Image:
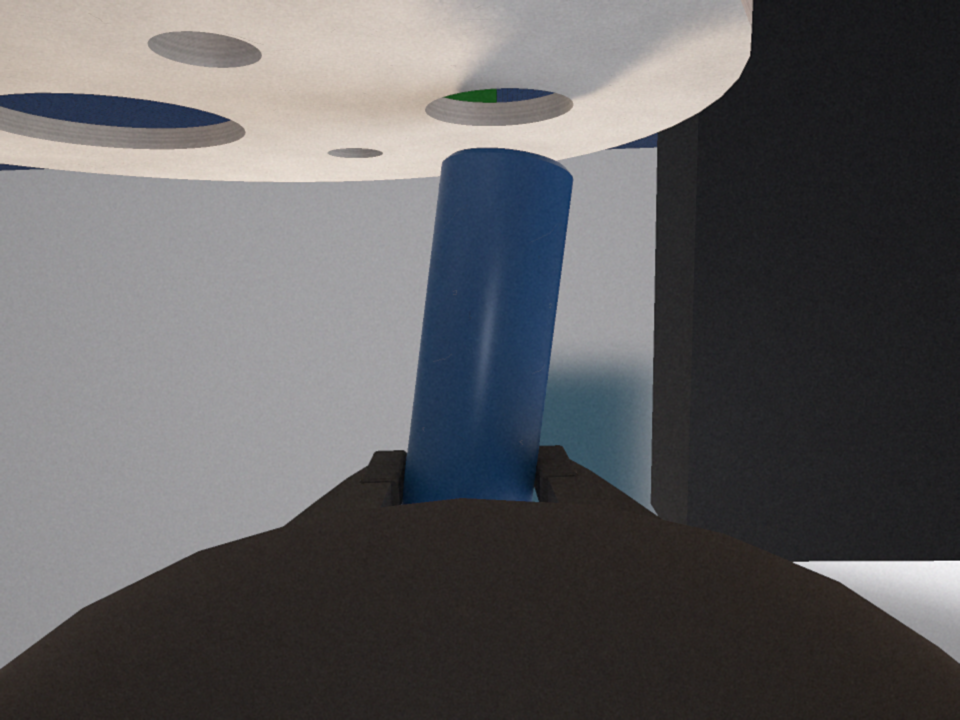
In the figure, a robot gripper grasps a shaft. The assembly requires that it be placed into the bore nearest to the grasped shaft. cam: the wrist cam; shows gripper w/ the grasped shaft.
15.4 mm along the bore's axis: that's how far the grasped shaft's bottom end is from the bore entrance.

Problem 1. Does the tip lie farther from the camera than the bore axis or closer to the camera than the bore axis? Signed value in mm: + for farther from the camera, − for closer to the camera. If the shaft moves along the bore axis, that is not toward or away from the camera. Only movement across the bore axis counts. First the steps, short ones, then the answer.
Tip at (508, 167), bore at (499, 109)
Gap along the axis ≈ 15.4 mm
Pushed straight in, it lands at (506, 99)
Its miss has a component of 9.5 px closer to the camera
Scale that way ≈ 1.07 px/mm
Offset = 9.5 / 1.07 = 8.9 mm
Answer: -8.9

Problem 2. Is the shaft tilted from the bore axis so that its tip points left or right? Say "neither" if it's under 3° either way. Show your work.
Tip at (508, 167)
50 mm back along its center line: (482, 373)
If it were straight, that would be at (511, 372)
The difference has a component of 28.8 px left
At about 4.02 px/mm, that's 28.8 / 4.02 = 7.2 mm
Its tail end leans asin(7.2 / 50) = 8° that way, so its tip points right
Answer: Right

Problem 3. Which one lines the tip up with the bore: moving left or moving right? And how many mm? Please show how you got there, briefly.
Tip at (508, 167), bore at (499, 109)
Gap along the axis ≈ 15.4 mm
Pushed straight in, it lands at (506, 99)
Its miss has a component of 8.0 px right
Scale that way ≈ 4.11 px/mm
Offset = 8.0 / 4.11 = 1.9 mm
Answer: Left, 1.9 mm

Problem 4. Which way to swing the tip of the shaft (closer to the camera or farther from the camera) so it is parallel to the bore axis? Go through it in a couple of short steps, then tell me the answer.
If it were straight, the shaft would be seen about 81° from end-on
It's seen about 75° from end-on
Its tail end leans 81 - 75 = 6° closer to the camera, so its tip points farther from the camera
Answer: Closer

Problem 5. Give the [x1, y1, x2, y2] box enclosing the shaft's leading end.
[449, 147, 567, 183]

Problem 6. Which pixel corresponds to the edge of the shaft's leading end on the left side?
(449, 160)

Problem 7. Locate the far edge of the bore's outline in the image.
(499, 126)

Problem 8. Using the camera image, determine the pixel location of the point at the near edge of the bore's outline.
(498, 88)

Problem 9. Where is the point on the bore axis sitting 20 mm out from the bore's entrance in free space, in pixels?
(500, 191)

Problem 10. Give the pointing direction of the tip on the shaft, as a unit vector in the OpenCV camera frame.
[0.12, -0.99, -0.05]
